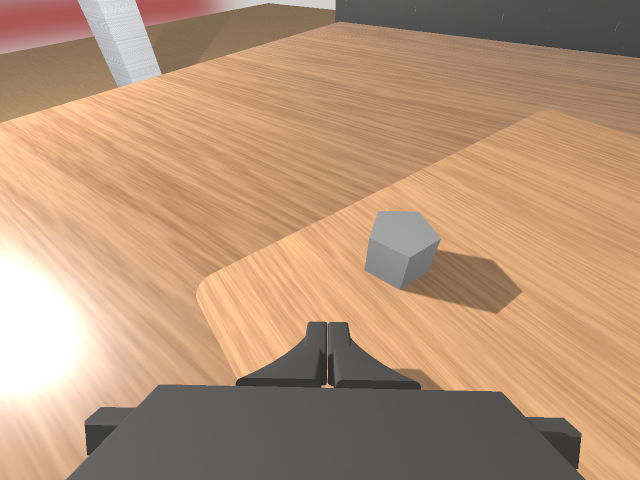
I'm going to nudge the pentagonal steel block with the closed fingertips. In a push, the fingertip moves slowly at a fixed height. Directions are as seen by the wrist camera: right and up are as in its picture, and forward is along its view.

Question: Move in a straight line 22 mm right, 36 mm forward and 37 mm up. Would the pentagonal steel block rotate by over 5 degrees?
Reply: Yes.

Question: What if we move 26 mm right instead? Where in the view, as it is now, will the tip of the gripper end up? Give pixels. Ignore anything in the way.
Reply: (388, 335)

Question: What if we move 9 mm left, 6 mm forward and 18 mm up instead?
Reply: (308, 289)

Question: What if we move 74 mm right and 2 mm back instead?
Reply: (503, 336)
